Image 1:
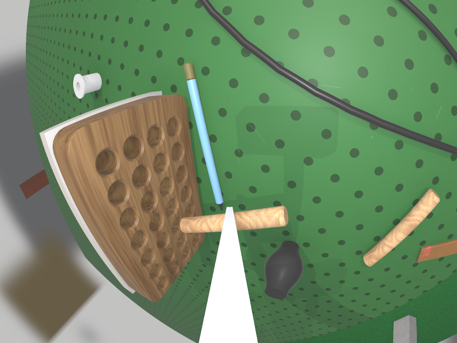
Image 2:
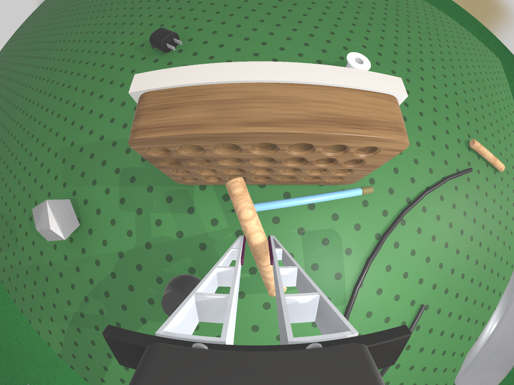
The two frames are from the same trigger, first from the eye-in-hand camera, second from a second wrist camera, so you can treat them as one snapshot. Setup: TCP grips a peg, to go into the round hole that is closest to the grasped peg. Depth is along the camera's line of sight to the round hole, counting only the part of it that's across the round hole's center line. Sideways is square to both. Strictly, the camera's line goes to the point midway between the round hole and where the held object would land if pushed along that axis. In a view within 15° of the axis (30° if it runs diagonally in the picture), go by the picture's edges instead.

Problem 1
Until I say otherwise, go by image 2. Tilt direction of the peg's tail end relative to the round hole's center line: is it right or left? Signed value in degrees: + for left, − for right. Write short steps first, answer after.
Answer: Tip at (233, 179)
50 mm back along its center line: (257, 241)
If it were straight, that would be at (232, 245)
The difference has a component of 25.2 px right
At about 1.36 px/mm, that's 25.2 / 1.36 = 18.5 mm
Its tail end leans asin(18.5 / 50) = 22° that way, so its tip points left
=> -22

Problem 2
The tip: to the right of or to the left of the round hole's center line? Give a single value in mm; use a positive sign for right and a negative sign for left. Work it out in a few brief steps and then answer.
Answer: Tip at (233, 179), round hole at (234, 171)
Gap along the axis ≈ 5.3 mm
Pushed straight in, it lands at (233, 173)
Its miss has a component of 0.6 px left
Scale that way ≈ 1.31 px/mm
Offset = 0.6 / 1.31 = 0.5 mm
=> -0.5

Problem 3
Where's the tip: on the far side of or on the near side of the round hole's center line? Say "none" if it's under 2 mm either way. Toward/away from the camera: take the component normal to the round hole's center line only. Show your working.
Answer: Image 2: tip at (233, 179), round hole at (234, 171)
Image 1: tip at (184, 225), round hole at (177, 225)
Let g be the gap along the axis, d the offset away from image 2's camera, and s the offset to the right in image 2
s ≈ -0.5 mm
In image 2 it looks 6.1 mm out along the axis: 0.95 g + 0.3 d = 6.1
In image 1 it looks -2.2 mm across the axis (down is positive): -0.73 d - 0.69 s = -2.2
Solving: g = 5.3 mm, d = 3.5 mm
=> far side
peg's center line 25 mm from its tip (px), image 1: (205, 223)
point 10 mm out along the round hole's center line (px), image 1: (186, 228)
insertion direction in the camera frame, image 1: [-0.91, -0.16, 0.38]
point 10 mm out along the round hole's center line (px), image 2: (234, 184)
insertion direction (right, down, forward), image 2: [0.00, -0.98, 0.21]
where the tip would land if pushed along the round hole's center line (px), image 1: (179, 223)
